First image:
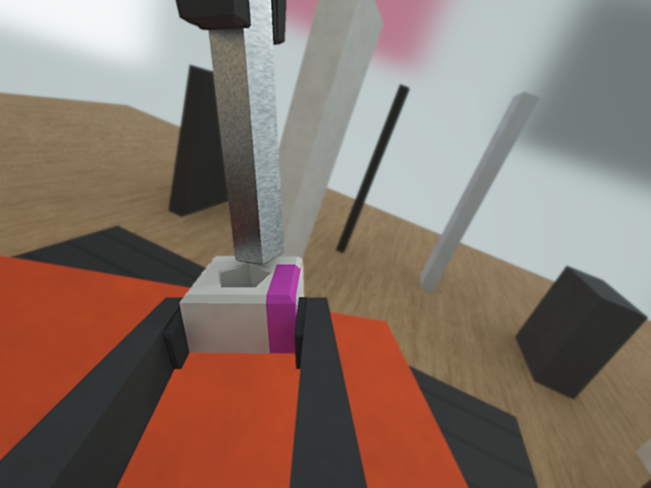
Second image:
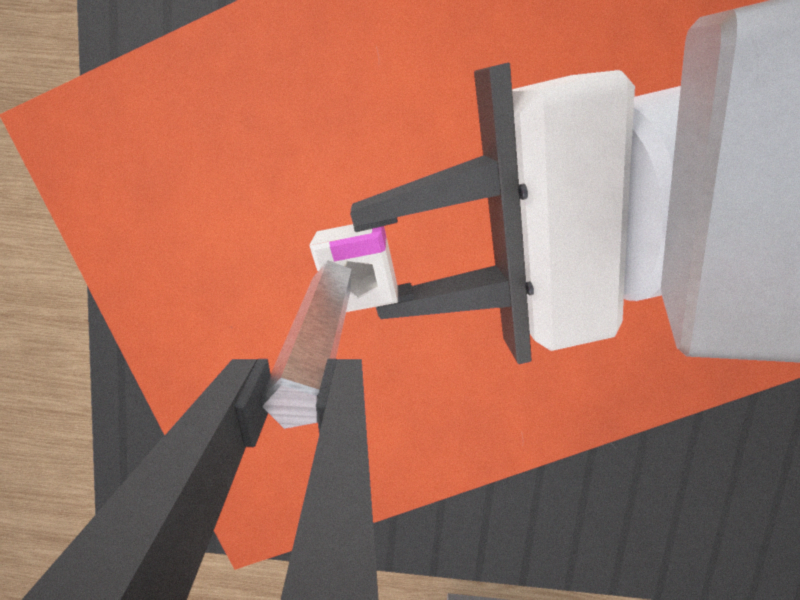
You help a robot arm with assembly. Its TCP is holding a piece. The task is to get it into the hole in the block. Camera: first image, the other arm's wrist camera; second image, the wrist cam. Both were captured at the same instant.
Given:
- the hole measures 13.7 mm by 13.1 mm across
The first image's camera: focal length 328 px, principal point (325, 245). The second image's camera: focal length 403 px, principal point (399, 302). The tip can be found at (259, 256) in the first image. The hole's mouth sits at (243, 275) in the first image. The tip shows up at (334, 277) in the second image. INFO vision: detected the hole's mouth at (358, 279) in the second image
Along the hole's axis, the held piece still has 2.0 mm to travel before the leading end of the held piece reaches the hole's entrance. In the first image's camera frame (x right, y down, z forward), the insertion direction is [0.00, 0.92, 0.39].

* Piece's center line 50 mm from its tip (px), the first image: (241, 51)
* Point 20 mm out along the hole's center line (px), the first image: (235, 201)
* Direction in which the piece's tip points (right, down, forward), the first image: [0.00, 0.92, 0.39]
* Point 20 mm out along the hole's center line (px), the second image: (353, 306)
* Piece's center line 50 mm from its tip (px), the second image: (305, 368)
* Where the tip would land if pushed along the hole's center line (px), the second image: (335, 275)
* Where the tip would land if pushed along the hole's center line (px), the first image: (259, 262)
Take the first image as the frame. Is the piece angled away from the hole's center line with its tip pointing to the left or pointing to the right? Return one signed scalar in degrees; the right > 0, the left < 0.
0
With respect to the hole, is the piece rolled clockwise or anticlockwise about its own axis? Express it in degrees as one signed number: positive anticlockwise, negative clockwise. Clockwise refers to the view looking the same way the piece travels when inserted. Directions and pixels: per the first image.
-16
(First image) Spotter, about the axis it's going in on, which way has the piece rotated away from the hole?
Clockwise
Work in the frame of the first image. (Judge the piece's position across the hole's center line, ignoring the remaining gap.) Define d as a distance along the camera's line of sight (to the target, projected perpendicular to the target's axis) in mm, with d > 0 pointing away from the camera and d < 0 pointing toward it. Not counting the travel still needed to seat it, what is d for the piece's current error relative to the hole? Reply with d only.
6.6
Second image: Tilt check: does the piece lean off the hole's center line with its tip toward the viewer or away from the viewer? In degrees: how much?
0°
